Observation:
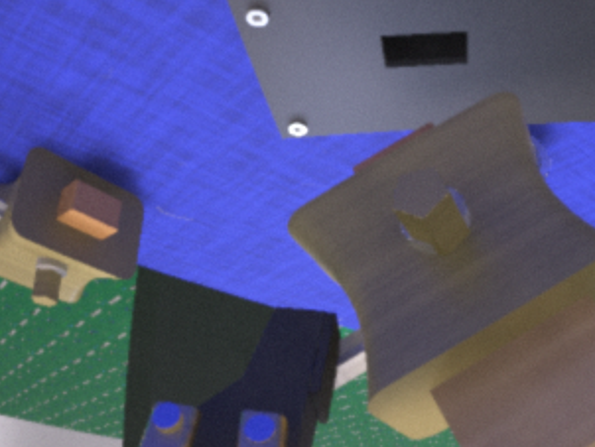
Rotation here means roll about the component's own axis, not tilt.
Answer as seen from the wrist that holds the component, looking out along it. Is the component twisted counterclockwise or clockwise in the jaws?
counterclockwise
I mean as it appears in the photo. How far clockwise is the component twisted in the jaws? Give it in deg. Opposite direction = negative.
-16
